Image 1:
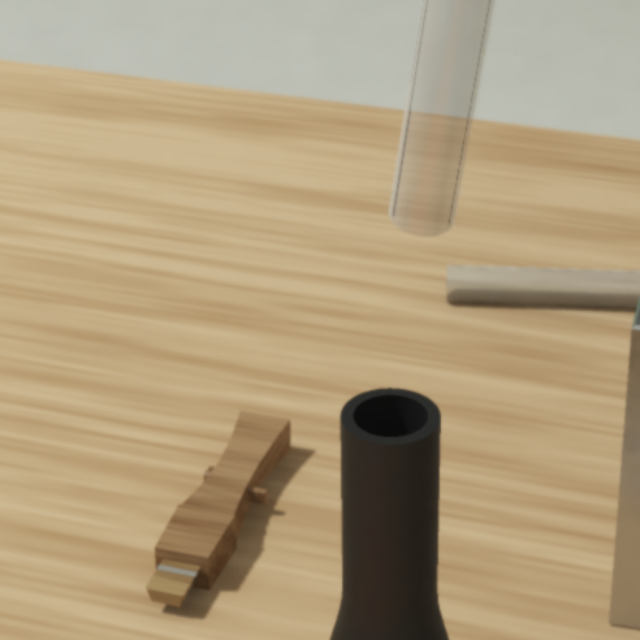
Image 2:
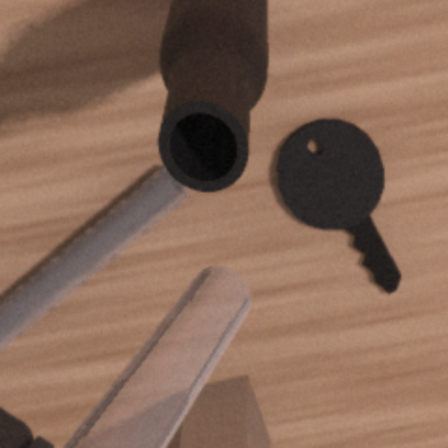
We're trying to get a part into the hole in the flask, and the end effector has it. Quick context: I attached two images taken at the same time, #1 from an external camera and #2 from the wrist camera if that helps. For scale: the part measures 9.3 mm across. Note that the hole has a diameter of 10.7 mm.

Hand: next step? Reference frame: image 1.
Swing the part's back end 7.0° to the left and 9.7° further from the camera, pivoting on its tip. Shift the part 4.1 mm to the left and 13.7 mm nearer to the camera. Then guide it straight in.
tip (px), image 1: (421, 215)
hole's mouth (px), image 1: (390, 415)
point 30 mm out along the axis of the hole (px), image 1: (391, 231)
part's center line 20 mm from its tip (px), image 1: (441, 100)
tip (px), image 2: (221, 296)
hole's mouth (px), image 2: (203, 147)
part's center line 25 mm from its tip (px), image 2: (180, 355)
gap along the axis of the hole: 25.0 mm
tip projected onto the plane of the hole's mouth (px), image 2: (225, 233)
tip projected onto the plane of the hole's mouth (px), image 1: (419, 363)
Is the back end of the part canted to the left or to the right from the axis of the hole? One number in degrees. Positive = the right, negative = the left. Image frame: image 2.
-11.4
